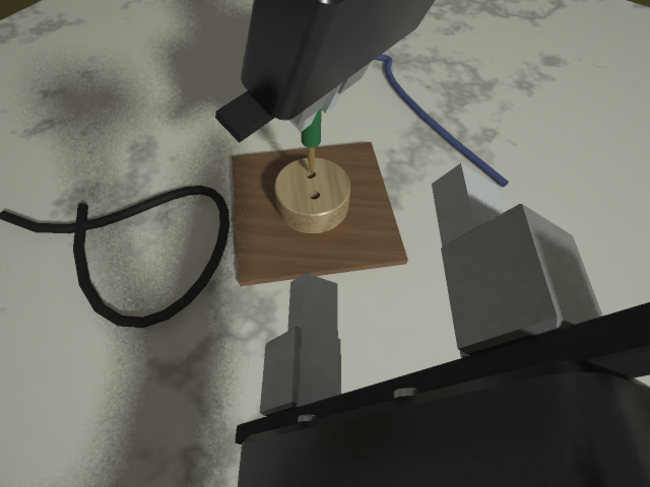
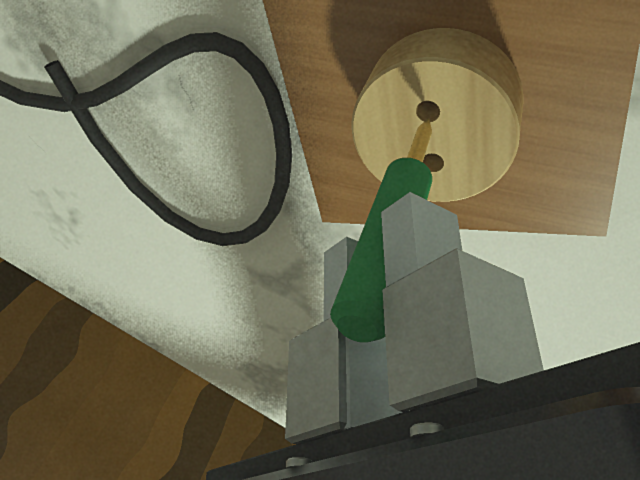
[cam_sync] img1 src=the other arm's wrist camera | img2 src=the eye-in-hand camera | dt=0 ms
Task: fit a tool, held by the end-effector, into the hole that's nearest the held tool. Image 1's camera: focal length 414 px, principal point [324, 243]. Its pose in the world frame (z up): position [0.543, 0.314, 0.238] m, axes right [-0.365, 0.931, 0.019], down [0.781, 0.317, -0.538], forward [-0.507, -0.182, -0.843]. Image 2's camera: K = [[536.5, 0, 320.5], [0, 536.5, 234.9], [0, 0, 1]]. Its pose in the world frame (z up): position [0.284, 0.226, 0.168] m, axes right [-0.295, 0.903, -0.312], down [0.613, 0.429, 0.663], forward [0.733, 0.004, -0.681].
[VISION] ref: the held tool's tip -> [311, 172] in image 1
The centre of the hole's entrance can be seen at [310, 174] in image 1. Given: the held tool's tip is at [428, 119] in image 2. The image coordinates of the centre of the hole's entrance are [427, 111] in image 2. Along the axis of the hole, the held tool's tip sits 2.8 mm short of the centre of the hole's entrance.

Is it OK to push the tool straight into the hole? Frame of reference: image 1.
Yes. It's lined up and straight, so push it straight in.

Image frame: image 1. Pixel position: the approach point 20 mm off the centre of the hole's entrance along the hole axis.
[310, 153]

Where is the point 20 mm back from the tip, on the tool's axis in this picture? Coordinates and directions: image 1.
[311, 150]

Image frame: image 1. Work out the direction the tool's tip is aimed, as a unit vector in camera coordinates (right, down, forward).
[-0.02, 0.54, 0.84]

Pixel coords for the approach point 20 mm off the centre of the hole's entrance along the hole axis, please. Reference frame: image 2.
[414, 149]

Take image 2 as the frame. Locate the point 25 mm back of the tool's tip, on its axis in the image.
[411, 168]

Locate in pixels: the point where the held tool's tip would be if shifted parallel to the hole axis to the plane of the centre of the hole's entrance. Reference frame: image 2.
[430, 114]

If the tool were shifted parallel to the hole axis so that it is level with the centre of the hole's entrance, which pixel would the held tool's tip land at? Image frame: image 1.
[311, 175]

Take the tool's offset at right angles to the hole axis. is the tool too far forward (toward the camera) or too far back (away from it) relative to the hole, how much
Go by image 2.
too far back, 1 mm

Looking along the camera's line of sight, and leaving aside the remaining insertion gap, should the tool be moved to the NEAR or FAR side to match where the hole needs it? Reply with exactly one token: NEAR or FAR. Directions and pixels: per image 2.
NEAR
